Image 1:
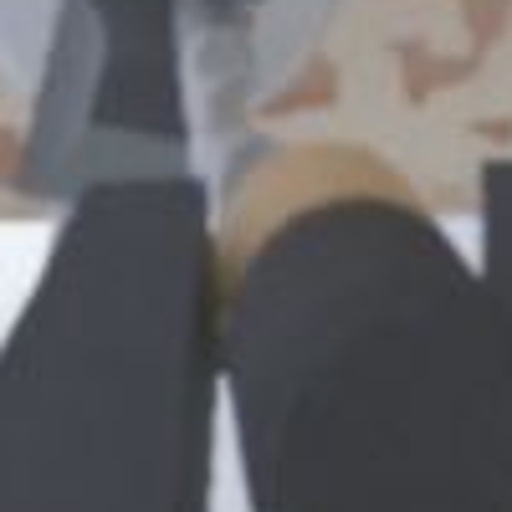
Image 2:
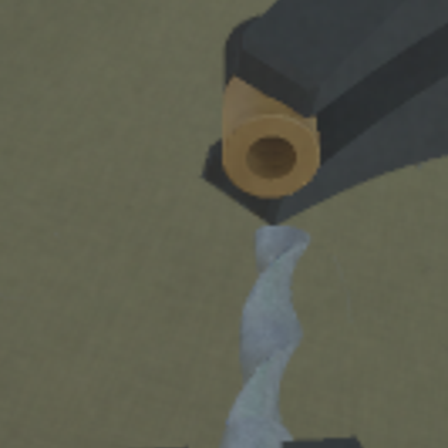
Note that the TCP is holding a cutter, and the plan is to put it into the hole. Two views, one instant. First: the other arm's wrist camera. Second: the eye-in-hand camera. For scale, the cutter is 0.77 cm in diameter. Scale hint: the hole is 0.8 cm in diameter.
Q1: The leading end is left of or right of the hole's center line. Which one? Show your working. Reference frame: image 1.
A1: Leading end at (241, 187), hole at (320, 259)
Gap along the axis ≈ 24.9 mm
Pushed straight in, it lands at (265, 265)
Its miss has a component of 55.4 px left
Scale that way ≈ 14.84 px/mm
Offset = 55.4 / 14.84 = 3.7 mm
Answer: Left
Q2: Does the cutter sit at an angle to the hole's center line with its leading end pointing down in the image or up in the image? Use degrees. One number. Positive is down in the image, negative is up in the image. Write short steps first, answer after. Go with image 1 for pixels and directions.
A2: Leading end at (241, 187)
50 mm back along its center line: (212, 35)
If it were straight, that would be at (211, 90)
The difference has a component of 55.0 px up in the image
At about 9.6 px/mm, that's 55.0 / 9.6 = 5.7 mm
Its tail end leans asin(5.7 / 50) = 7° that way, so its leading end points down in the image
Answer: 7
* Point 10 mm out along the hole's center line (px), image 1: (306, 225)
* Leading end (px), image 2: (283, 236)
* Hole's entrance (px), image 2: (271, 158)
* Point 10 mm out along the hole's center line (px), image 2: (273, 195)
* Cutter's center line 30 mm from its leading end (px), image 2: (263, 396)
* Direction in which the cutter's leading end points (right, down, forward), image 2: [0.05, -0.38, 0.93]
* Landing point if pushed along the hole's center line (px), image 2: (277, 137)
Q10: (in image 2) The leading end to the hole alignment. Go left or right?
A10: Left
